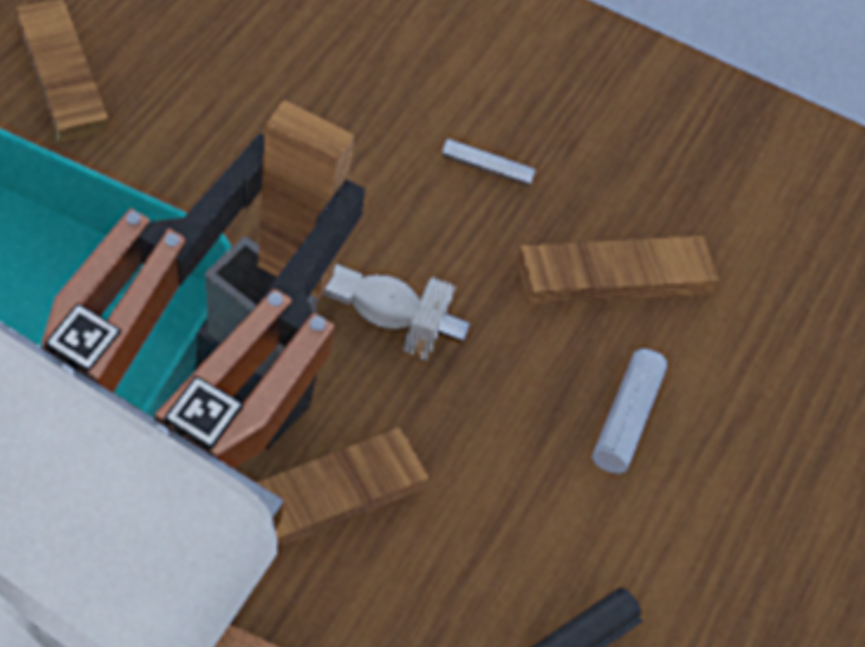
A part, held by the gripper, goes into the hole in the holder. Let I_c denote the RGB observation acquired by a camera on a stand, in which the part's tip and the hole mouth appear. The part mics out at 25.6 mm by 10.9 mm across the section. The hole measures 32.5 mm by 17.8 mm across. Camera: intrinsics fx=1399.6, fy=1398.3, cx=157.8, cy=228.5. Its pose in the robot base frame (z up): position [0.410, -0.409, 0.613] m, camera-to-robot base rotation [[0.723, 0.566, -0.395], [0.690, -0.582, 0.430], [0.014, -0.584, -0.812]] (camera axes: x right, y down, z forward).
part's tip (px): (295, 271)
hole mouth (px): (261, 282)
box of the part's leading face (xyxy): [258, 244, 333, 299]
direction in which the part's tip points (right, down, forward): [0.03, 0.53, 0.85]
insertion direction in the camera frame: [0.05, 0.53, 0.85]
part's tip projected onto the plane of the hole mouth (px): (293, 310)

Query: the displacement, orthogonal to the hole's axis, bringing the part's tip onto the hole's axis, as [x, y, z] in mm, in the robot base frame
[-16.9, 1.0, 0.1]

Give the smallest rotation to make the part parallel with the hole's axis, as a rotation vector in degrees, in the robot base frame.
[0, -1, 0]

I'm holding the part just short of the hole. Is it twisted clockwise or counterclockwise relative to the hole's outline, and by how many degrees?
Counterclockwise, 10 degrees.

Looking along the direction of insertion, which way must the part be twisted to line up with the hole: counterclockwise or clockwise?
clockwise

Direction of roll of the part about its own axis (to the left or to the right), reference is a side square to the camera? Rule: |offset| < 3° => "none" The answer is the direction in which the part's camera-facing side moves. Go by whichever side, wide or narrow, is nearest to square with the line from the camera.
left

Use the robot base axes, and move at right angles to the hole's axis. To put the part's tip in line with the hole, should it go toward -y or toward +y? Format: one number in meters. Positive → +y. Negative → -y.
0.001

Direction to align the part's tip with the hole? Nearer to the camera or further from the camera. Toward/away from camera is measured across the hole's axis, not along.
further

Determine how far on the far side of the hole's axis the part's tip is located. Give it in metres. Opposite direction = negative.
-0.011
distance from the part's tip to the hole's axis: 0.017 m
